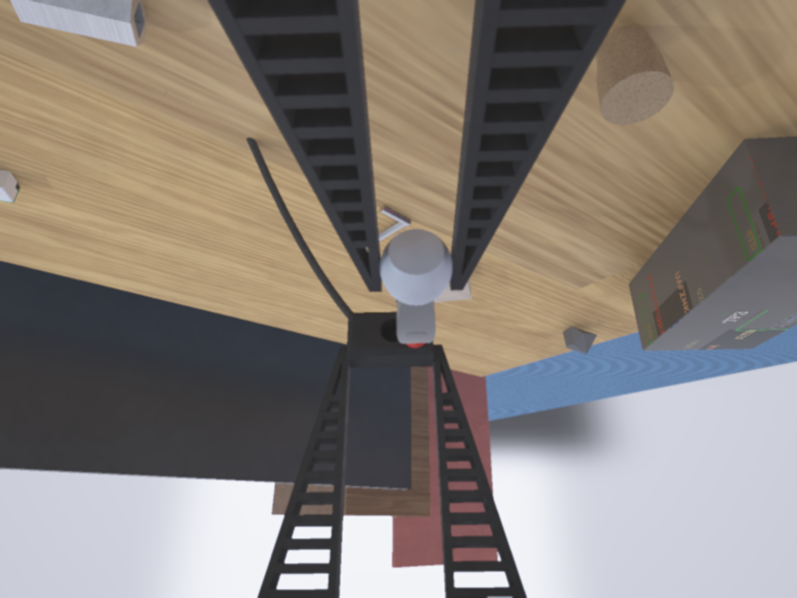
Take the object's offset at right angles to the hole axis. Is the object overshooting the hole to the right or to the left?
right

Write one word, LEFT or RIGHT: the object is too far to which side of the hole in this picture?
RIGHT

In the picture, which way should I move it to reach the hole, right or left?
left

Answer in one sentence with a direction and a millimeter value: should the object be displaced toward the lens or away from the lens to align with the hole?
It should be displaced 3.7 mm away from the lens.

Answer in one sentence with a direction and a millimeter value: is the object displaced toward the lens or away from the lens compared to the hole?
It is displaced 3.7 mm toward the lens.

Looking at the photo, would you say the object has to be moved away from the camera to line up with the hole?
Yes
